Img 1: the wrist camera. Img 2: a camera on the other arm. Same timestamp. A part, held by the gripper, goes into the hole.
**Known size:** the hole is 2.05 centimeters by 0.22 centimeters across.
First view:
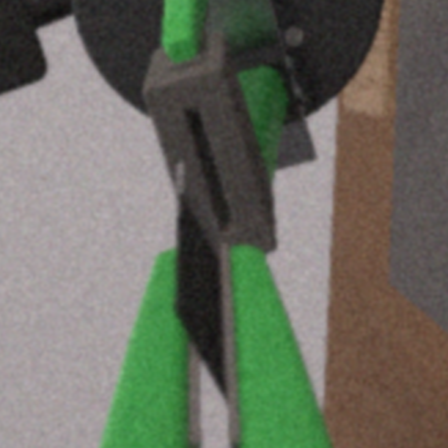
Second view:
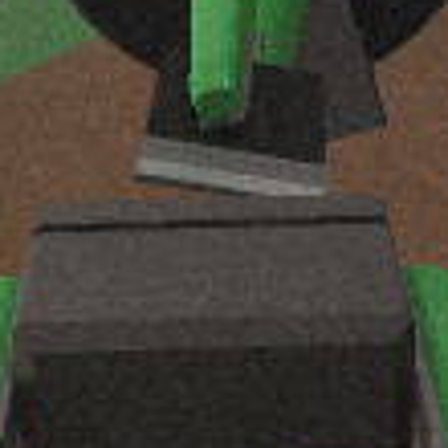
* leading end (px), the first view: [211, 220]
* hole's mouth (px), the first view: [210, 170]
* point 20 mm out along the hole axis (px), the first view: [206, 222]
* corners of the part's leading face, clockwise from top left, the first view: [177, 165], [183, 162], [245, 273], [239, 276]
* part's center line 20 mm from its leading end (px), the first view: [213, 290]
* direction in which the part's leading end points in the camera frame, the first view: [-0.02, -0.22, 0.97]
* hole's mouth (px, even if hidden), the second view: [212, 261]
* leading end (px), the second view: [231, 193]
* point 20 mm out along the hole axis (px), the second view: [210, 171]
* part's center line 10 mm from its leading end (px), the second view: [234, 155]
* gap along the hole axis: 14.5 mm
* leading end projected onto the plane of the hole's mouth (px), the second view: [234, 260]
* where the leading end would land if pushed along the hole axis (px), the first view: [214, 182]
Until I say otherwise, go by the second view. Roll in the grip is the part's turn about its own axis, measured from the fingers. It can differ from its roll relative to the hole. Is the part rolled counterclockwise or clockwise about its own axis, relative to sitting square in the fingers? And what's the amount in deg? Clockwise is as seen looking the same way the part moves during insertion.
26° counterclockwise
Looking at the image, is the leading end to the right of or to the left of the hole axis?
right
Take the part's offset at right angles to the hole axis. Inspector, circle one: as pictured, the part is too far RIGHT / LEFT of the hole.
Right
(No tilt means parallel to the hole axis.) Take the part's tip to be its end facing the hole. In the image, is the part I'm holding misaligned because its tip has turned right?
No
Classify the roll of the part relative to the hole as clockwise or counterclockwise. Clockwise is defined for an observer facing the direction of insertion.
counterclockwise
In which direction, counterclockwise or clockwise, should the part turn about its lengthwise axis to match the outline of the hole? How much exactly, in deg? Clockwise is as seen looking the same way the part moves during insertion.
10° clockwise
